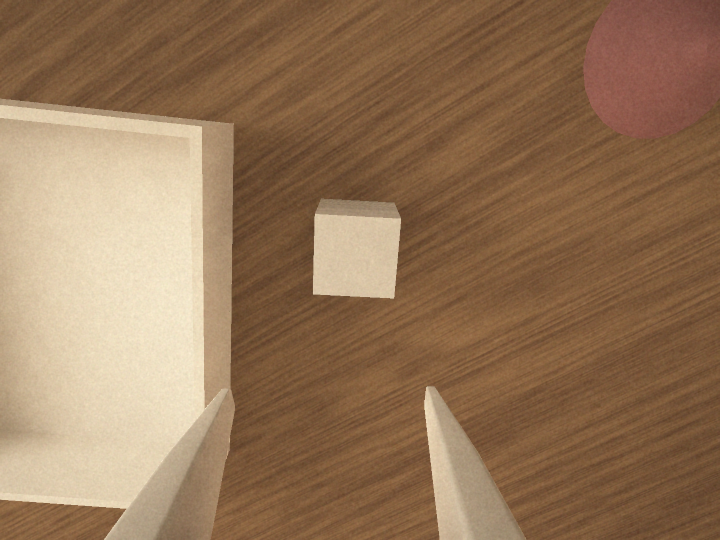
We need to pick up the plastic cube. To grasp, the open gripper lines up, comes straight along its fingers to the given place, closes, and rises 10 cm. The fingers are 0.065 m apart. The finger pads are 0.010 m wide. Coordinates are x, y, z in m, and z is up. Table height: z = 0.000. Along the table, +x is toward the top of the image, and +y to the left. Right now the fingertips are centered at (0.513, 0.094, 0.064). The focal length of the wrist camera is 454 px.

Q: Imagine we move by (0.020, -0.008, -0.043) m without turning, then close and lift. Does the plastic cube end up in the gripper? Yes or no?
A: No
